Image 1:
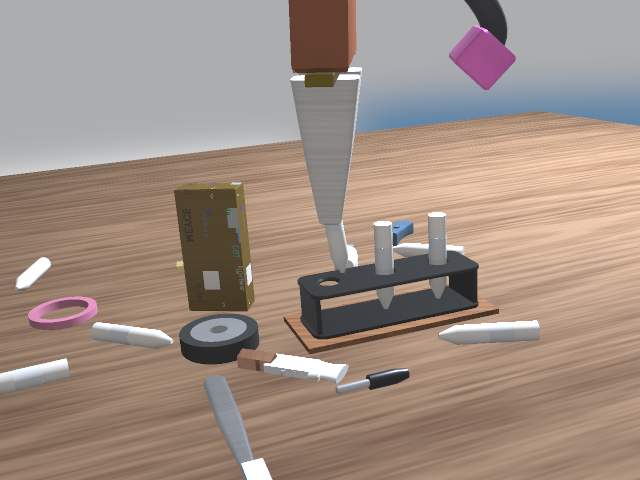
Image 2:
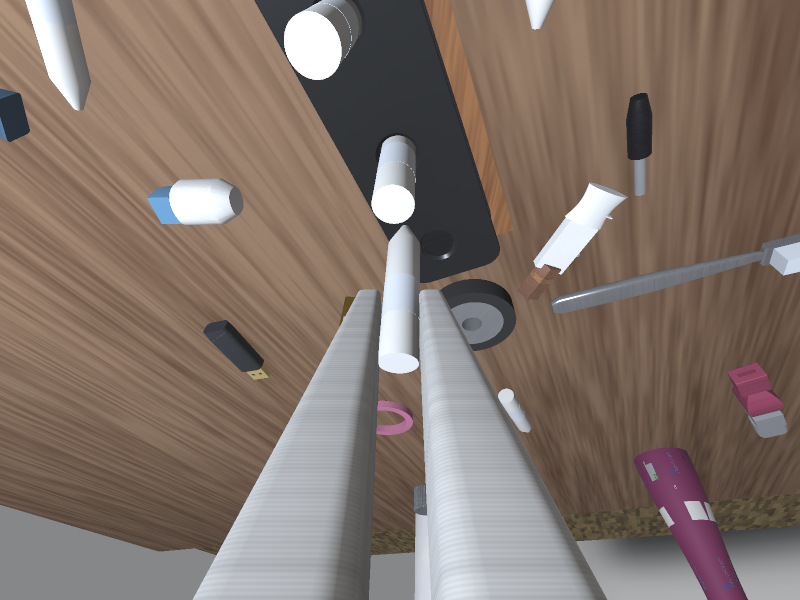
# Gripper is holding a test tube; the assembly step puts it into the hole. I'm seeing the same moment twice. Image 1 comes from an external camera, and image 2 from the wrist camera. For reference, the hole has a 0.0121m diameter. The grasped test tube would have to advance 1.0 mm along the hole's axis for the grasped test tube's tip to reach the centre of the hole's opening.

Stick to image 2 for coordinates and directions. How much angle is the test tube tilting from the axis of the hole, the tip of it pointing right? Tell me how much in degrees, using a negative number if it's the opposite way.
+1
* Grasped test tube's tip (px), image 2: (405, 227)
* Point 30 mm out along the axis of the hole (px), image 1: (325, 234)

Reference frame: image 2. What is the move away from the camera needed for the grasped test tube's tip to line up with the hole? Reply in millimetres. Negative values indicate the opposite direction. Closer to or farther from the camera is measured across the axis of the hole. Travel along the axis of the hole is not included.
+8.5

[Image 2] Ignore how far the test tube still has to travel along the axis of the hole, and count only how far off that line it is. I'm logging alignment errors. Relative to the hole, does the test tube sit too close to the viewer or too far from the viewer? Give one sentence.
It sits too close to the viewer.

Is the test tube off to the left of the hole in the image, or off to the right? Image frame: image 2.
It's off to the left.

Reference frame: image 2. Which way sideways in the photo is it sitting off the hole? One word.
left
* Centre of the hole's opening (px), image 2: (438, 244)
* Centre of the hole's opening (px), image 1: (328, 281)
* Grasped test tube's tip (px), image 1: (342, 272)
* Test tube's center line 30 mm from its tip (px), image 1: (334, 226)
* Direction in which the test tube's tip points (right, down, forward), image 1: [0.19, 0.94, 0.28]
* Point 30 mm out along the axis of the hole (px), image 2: (441, 299)
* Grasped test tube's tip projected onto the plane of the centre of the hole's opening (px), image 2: (405, 226)
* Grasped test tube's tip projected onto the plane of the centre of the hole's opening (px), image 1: (342, 273)

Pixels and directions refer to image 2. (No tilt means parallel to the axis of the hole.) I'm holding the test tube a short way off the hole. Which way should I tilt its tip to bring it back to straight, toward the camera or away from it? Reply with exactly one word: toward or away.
away

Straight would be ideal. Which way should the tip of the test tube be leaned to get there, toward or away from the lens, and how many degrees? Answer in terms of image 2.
Away from the lens, 7°

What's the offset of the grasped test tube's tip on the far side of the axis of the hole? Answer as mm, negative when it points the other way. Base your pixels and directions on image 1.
+11.9

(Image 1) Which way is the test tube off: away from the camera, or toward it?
away

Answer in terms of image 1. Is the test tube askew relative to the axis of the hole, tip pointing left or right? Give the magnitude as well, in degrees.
Right, 7°

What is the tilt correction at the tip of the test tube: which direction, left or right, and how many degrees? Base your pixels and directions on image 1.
Left, 7°
